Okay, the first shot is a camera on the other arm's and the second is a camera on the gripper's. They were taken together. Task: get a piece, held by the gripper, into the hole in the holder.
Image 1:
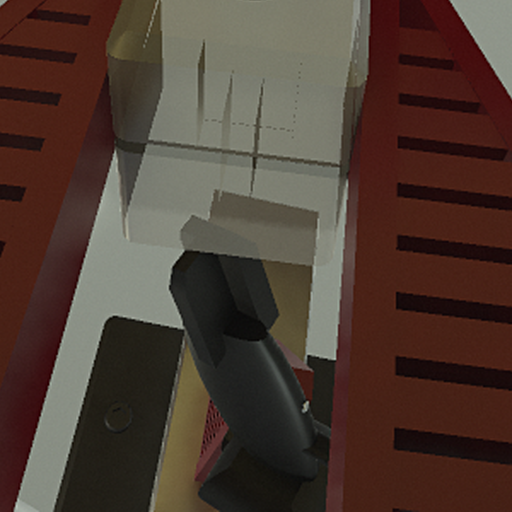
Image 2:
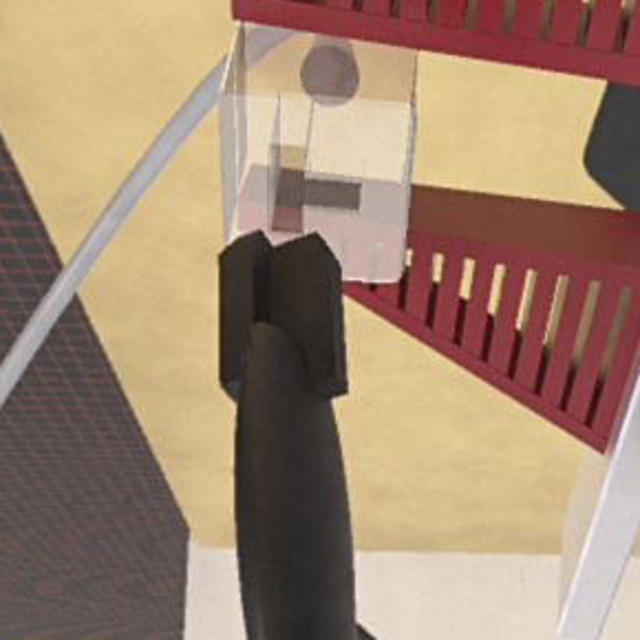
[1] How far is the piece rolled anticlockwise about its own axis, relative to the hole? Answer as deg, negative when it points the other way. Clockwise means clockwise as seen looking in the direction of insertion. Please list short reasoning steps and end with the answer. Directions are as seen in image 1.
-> Across its leading end, its midline runs from (178, 269) to (214, 223)
Matched to the hole, that would run from (190, 271) to (202, 221)
So it's rolled about 27° anticlockwise
Answer: +27

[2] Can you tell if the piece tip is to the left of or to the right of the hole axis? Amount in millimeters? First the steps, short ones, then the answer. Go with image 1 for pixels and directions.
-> Leading end at (196, 246), hole at (241, 165)
Gap along the axis ≈ 16.6 mm
Pushed straight in, it lands at (197, 147)
Its miss has a component of 44.6 px to the left
Scale that way ≈ 10.99 px/mm
Offset = 44.6 / 10.99 = 4.1 mm
Answer: left, 4.1 mm

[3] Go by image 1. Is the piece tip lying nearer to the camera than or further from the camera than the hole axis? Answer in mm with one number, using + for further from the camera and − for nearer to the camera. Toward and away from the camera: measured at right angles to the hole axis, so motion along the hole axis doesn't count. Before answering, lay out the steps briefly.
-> Image 1: leading end at (196, 246), hole at (241, 165)
Image 2: leading end at (287, 249), hole at (315, 194)
Let g be the gap along the axis, d the offset away from image 1's camera, and s the offset to the right in image 1
s ≈ -4.1 mm
In image 1 it looks 8.1 mm out along the axis: 0.57 g - 0.82 d - 0.04 s = 8.1
In image 2 it looks -1.7 mm across the axis (right is positive): -1.0 d - 0.05 s = -1.7
Solving: g = 16.7 mm, d = 1.9 mm
Answer: +1.9

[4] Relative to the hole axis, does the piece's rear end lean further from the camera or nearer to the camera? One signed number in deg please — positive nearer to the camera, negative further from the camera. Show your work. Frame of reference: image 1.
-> Leading end at (196, 246)
50 mm back along its center line: (292, 494)
If it were straight, that would be at (195, 441)
The difference has a component of 62.5 px nearer to the camera
At about 8.43 px/mm, that's 62.5 / 8.43 = 7.4 mm
Its rear end leans asin(7.4 / 50) = 9° that way, so its leading end points further from the camera
Answer: +9
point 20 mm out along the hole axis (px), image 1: (234, 280)
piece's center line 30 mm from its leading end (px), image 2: (300, 582)
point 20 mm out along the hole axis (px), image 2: (299, 321)
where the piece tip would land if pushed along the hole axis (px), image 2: (302, 147)

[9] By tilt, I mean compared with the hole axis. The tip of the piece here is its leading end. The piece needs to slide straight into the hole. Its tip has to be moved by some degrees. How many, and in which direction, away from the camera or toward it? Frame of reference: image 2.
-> 16 degrees, away from the camera.

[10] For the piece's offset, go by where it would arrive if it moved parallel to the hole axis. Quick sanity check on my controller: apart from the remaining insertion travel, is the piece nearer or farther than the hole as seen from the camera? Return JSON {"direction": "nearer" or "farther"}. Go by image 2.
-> {"direction": "nearer"}
